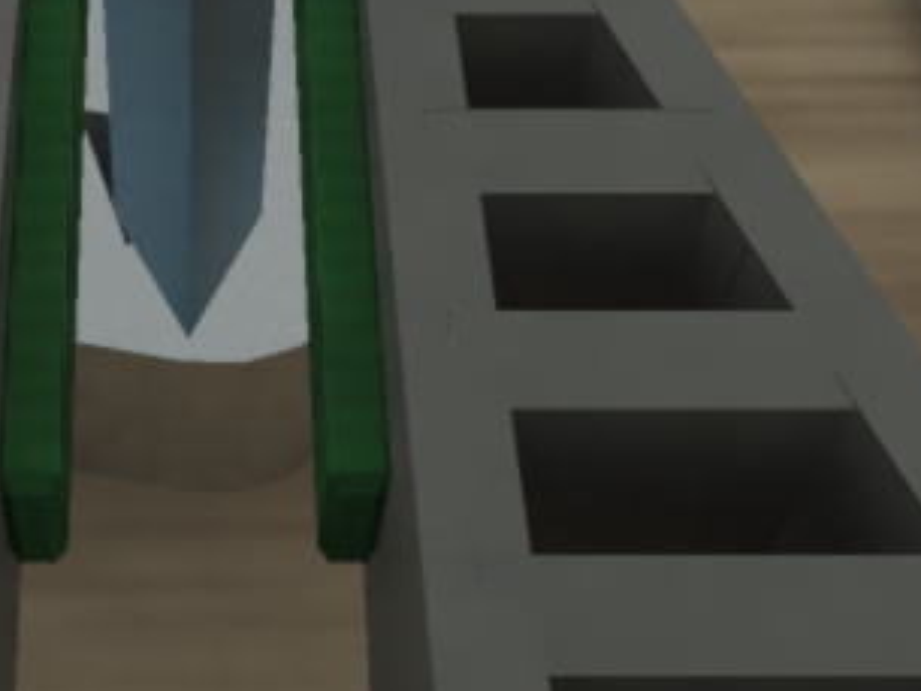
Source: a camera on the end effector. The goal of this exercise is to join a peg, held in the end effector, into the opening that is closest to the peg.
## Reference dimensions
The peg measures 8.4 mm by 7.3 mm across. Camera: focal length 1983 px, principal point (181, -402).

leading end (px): (188, 257)
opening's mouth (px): (144, 161)
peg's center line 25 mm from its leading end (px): (189, 17)
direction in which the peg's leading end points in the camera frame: [0.00, 0.69, 0.72]
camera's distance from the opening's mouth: 13.2 cm
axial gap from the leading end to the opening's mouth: 11 mm
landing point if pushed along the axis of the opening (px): (187, 340)
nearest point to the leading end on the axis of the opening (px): (142, 72)
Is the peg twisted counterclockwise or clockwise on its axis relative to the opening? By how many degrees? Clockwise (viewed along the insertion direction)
counterclockwise, 10.4°
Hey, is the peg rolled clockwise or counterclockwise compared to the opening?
counterclockwise
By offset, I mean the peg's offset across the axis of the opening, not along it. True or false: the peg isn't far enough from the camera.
True
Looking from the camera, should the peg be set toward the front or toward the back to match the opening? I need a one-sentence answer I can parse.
It should be set toward the back.
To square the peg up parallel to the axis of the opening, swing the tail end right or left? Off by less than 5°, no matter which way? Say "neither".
neither
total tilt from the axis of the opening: 0.2°
